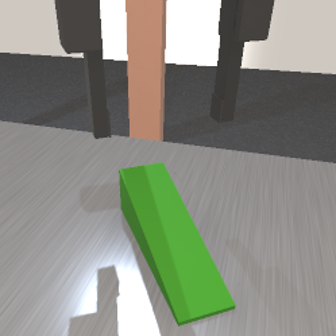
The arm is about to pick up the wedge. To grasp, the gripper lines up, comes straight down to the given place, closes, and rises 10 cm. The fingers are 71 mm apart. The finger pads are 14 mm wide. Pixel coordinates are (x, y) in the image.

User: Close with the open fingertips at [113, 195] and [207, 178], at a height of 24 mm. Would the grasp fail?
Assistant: No
